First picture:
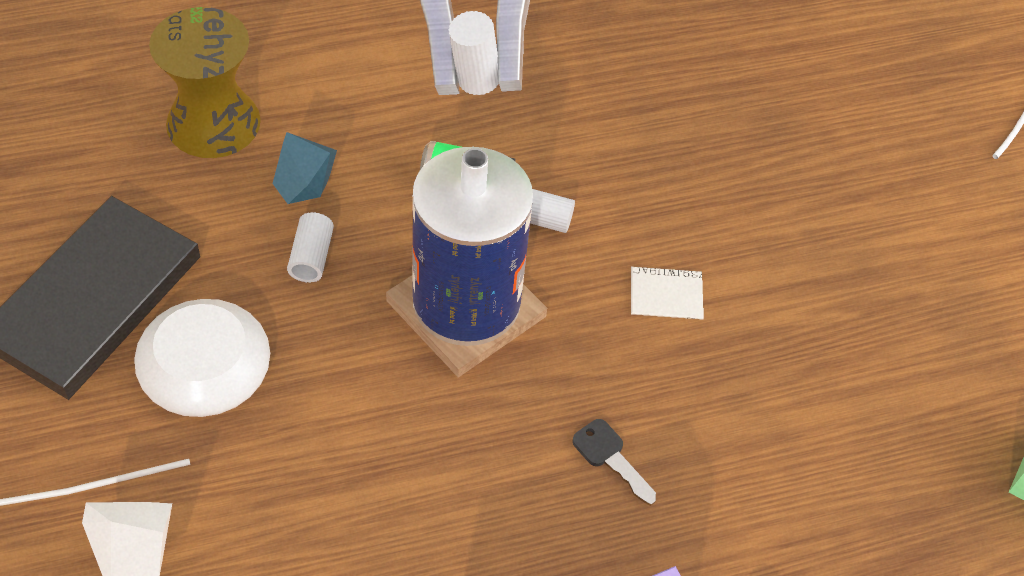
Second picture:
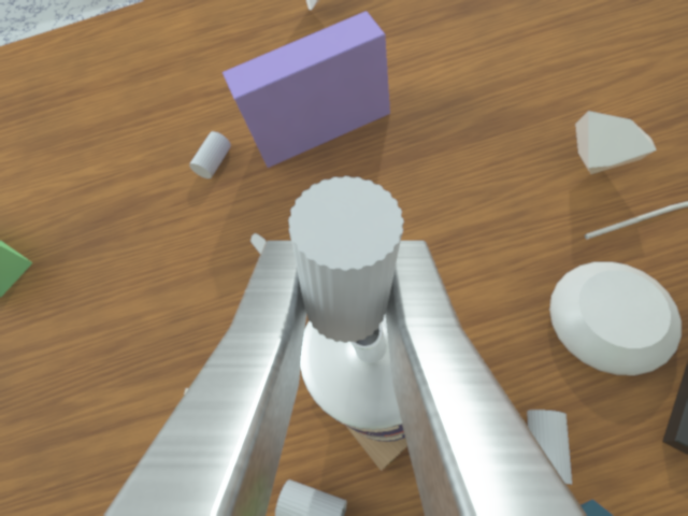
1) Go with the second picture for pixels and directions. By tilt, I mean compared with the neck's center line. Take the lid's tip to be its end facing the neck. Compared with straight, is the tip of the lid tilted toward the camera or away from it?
The tip is tilted 1.7° toward the camera.
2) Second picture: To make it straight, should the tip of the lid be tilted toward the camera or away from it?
The tip should be tilted 1.7° away from the camera.
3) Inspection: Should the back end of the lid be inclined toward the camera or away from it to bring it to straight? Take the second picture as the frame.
The back end should be inclined 1.7° toward the camera.
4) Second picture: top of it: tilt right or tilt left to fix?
left
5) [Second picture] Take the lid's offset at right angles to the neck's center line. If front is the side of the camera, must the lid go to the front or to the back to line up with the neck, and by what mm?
To the back, 5.9 mm.
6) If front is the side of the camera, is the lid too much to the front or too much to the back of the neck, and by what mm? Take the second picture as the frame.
Too much to the front, 5.9 mm.
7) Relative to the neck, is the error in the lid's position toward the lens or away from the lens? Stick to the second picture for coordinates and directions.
Toward the lens
